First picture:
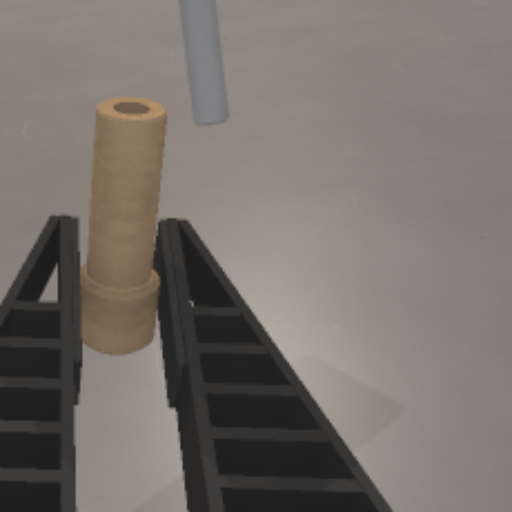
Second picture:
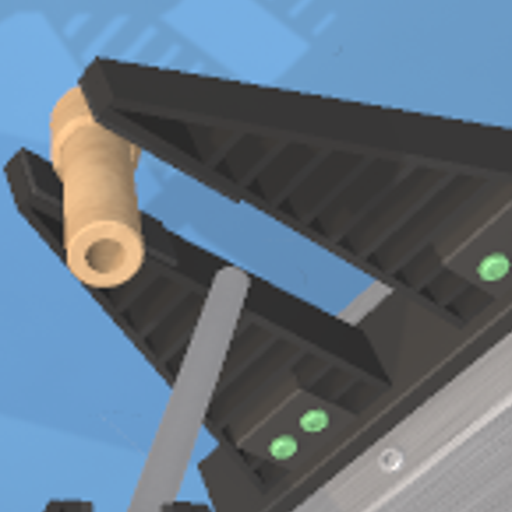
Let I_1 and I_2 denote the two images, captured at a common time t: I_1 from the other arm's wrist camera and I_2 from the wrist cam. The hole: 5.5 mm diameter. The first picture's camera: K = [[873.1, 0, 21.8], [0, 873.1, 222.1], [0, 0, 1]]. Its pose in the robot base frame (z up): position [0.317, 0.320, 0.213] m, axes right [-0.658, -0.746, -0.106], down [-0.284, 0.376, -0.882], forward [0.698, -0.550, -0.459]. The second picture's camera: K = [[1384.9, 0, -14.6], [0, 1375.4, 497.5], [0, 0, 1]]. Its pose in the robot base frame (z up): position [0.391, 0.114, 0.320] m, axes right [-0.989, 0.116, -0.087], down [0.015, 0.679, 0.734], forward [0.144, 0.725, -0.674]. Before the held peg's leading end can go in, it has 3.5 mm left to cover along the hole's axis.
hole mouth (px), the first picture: (131,108)
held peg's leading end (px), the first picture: (211,123)
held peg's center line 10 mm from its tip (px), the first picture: (202,46)
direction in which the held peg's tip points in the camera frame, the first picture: [0.17, 0.96, 0.23]
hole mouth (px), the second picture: (105,256)
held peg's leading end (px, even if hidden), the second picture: (232,279)
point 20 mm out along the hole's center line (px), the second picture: (113,340)
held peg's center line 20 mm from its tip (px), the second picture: (202,364)
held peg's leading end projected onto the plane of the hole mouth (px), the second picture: (229,266)
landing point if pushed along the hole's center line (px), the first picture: (208,147)
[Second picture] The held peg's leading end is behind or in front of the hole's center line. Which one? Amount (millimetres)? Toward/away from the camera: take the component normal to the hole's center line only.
5 mm behind
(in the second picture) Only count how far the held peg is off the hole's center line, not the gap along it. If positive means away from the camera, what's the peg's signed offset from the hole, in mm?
+5 mm
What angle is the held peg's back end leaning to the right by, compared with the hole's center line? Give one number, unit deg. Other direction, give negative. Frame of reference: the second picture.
-17
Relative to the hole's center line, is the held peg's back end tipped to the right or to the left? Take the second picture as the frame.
left
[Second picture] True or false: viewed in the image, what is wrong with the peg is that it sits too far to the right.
True
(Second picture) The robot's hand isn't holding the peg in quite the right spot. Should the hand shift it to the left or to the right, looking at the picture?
It should shift it to the left.
